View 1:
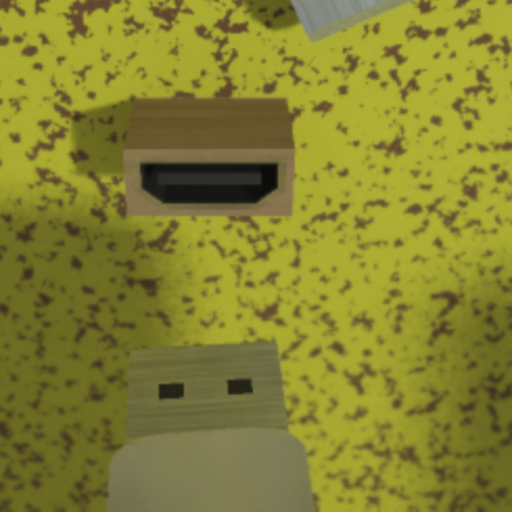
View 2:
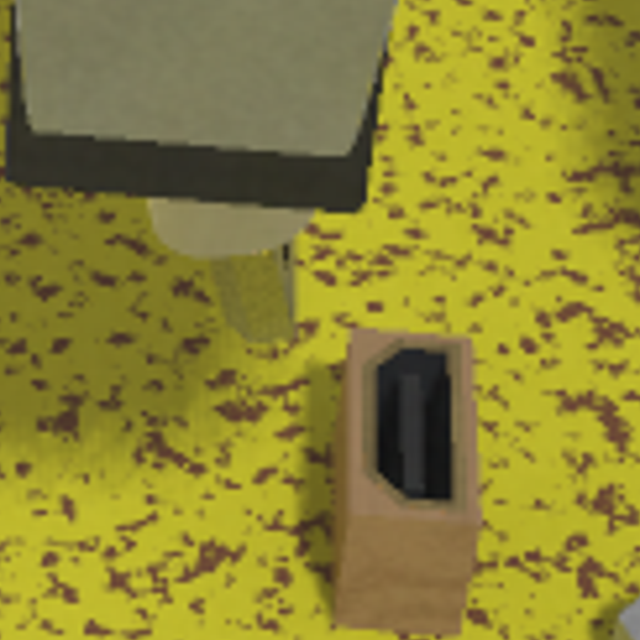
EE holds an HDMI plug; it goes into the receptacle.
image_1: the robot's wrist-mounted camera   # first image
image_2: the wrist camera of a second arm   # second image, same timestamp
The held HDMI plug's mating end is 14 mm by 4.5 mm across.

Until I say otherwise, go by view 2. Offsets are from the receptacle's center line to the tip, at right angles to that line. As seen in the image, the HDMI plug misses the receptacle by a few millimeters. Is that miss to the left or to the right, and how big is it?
To the left, 11.2 mm
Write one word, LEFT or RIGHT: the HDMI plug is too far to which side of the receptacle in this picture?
LEFT
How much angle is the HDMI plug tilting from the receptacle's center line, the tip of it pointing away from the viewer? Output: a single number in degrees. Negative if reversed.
5
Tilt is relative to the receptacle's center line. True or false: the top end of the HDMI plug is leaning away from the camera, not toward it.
False
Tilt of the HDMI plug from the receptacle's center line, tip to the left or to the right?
Right
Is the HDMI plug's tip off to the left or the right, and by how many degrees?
The right, 14°
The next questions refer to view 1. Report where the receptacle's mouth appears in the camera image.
[209, 183]
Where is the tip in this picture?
[203, 355]
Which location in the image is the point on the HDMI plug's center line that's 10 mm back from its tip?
[209, 469]
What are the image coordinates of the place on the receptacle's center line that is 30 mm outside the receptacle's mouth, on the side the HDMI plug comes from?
[201, 440]
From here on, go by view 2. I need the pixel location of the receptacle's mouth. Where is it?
[413, 422]
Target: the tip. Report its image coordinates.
[263, 268]
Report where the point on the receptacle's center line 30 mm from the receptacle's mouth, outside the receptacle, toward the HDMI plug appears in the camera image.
[473, 70]
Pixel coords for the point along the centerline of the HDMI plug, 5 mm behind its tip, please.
[249, 213]
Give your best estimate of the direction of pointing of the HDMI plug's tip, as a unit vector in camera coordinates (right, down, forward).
[0.20, 0.73, 0.65]
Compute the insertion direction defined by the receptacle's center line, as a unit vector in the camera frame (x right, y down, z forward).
[-0.06, 0.78, 0.62]
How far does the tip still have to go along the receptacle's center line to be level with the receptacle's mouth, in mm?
12.3 mm
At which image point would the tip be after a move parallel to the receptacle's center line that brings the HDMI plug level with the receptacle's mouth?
[246, 403]
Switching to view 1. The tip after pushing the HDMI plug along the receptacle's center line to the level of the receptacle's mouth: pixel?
[206, 267]
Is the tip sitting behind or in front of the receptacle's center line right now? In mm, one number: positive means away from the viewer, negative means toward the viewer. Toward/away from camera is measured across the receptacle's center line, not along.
11.2
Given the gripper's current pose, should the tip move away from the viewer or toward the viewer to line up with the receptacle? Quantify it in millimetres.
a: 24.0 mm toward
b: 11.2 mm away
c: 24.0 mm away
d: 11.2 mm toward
d
